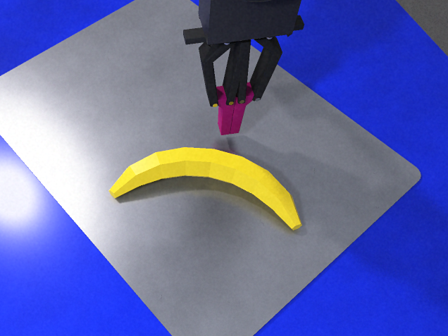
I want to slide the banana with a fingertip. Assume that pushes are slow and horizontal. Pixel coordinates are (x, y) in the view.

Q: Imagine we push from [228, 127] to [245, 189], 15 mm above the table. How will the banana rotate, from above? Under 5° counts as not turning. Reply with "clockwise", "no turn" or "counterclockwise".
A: clockwise
